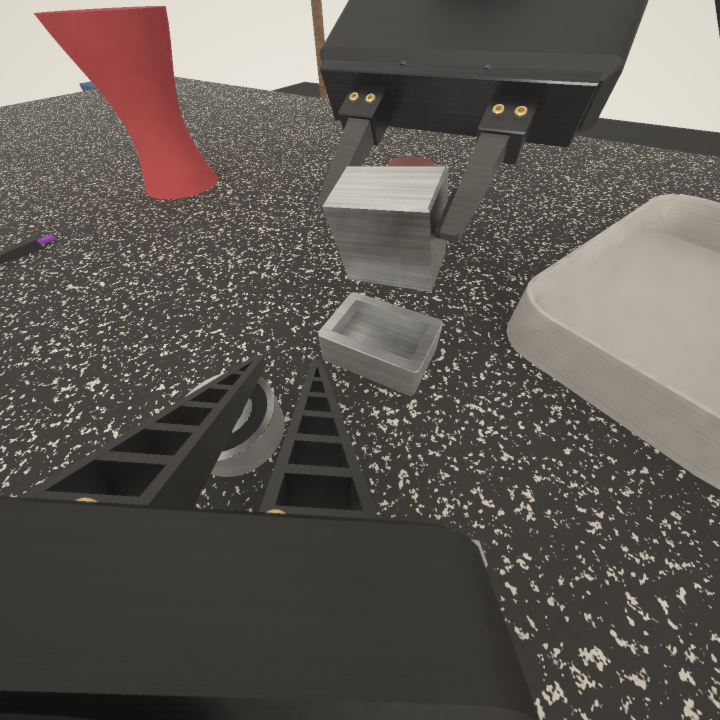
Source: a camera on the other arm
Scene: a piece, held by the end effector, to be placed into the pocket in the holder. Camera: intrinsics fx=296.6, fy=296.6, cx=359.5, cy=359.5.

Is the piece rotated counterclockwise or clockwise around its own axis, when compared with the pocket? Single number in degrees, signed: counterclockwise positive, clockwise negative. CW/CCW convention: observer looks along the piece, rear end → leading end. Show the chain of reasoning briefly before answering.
Across its leading end, its midline runs from [359, 263] to [436, 273]
Matched to the pocket, that would run from [361, 260] to [435, 275]
So it's rolled about 5° counterclockwise
Final answer: +5
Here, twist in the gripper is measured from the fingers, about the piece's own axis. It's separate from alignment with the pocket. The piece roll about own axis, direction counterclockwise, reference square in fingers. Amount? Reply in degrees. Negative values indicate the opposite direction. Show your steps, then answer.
Across its leading end, its midline runs from [359, 263] to [436, 273]
Square in the fingers, that would run from [361, 260] to [435, 275]
So it's rolled about 5° counterclockwise
Final answer: +5
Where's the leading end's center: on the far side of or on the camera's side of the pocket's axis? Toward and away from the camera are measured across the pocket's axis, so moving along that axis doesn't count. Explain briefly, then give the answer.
Leading end at [396, 267], pocket at [380, 327]
Gap along the axis ≈ 28.7 mm
Pushed straight in, it lands at [392, 311]
Its miss has a component of 16.2 px away from the camera
Scale that way ≈ 1.26 px/mm
Offset = 16.2 / 1.26 = 12.9 mm
Final answer: Far side
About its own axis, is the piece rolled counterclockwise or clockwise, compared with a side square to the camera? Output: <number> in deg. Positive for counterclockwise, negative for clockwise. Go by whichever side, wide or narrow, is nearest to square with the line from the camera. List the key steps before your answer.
Across its leading end, its midline runs from [359, 263] to [436, 273]
Square to the camera, that would run from [357, 275] to [437, 259]
So it's rolled about 25° clockwise
Final answer: -25
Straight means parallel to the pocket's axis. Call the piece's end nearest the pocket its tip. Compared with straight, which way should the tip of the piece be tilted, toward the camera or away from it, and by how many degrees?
Toward the camera, 11°
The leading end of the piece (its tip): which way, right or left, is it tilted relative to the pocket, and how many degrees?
Right, 10°
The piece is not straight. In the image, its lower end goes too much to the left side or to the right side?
right
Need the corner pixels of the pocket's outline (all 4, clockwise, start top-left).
[356, 299], [430, 323], [410, 360], [331, 330]
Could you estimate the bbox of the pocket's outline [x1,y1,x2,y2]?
[331, 299, 430, 360]
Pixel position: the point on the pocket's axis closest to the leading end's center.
[382, 283]
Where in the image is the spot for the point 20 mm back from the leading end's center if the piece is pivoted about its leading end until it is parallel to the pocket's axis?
[399, 228]
